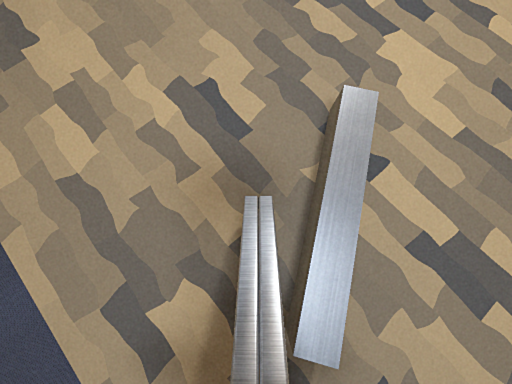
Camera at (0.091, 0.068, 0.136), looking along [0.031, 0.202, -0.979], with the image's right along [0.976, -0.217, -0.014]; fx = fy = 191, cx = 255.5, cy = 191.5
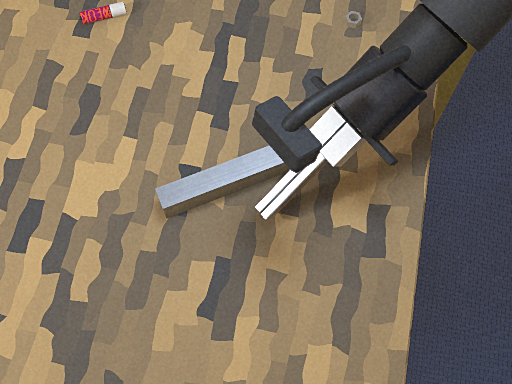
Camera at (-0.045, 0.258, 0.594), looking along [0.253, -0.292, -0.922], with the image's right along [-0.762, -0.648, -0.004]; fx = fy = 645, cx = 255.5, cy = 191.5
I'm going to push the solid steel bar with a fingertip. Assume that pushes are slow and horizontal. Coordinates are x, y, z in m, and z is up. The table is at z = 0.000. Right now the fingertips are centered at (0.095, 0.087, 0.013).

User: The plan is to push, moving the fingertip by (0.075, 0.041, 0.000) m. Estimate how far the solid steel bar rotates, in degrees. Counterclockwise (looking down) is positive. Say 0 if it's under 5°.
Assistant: -15

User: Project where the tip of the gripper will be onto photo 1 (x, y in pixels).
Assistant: (349, 123)

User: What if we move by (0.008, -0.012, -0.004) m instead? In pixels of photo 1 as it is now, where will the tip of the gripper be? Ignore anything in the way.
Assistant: (274, 217)

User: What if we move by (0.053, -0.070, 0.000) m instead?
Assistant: (374, 298)

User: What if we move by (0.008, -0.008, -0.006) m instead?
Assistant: (272, 212)

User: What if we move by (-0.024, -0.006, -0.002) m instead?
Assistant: (223, 219)

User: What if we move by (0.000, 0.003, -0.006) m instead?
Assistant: (257, 198)

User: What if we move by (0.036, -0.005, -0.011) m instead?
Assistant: (309, 200)
